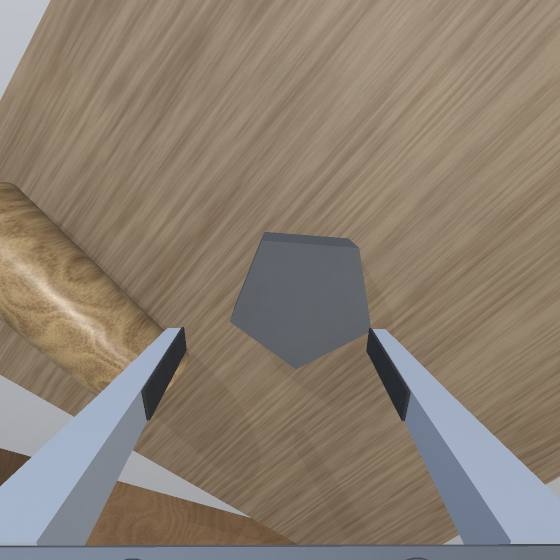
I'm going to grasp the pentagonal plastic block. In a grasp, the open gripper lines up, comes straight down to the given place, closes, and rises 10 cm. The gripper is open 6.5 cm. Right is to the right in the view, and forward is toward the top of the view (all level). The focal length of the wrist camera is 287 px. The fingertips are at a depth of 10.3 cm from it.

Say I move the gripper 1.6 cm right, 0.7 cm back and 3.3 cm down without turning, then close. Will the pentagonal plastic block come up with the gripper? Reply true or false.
false
